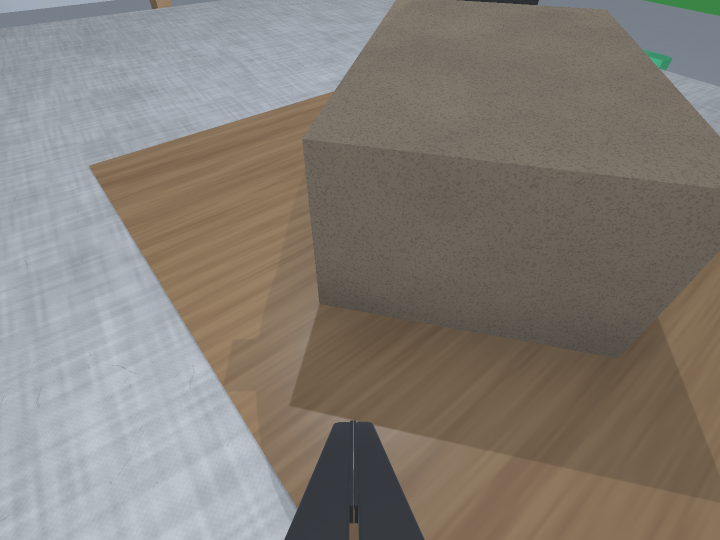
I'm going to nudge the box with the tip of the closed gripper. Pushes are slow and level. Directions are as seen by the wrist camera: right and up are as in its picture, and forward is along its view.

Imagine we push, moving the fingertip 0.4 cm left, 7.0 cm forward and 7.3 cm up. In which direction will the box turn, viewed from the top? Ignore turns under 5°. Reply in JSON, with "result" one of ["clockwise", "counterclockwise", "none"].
{"result": "clockwise"}

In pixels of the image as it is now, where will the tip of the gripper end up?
(347, 237)

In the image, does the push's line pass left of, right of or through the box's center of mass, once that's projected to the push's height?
Left of it

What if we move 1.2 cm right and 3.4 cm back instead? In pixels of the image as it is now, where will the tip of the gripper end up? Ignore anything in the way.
(395, 478)

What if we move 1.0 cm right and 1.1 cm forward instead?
(379, 415)
